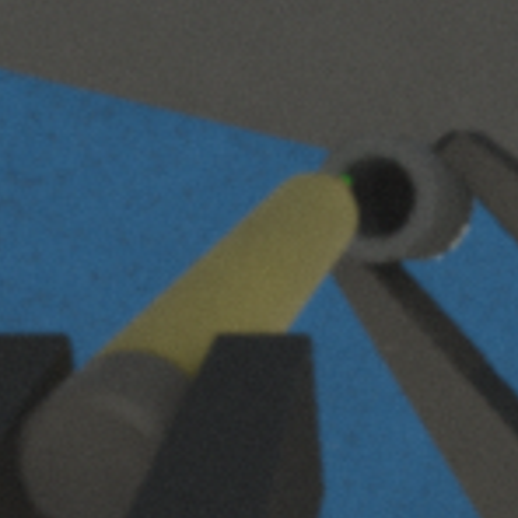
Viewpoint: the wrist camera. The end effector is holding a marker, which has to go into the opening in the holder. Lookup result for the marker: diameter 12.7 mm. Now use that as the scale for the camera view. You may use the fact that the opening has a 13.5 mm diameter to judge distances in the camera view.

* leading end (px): [343, 180]
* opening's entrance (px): [373, 197]
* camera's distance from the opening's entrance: 24.8 cm
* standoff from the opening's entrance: 0.8 mm
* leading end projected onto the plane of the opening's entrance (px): [345, 180]
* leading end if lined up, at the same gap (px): [371, 196]

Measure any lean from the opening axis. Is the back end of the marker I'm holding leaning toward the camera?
Yes.

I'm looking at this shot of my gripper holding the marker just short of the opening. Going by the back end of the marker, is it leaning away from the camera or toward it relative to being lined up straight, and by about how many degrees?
Toward the camera, 12°

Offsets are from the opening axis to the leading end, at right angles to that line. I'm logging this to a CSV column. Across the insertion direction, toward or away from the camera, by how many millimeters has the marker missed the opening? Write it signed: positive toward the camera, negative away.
-5.0

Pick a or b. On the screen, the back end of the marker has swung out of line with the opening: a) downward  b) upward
a

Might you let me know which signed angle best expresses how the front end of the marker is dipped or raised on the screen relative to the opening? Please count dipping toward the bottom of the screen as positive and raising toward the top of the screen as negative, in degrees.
-11°

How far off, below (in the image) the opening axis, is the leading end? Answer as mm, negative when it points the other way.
-2.0
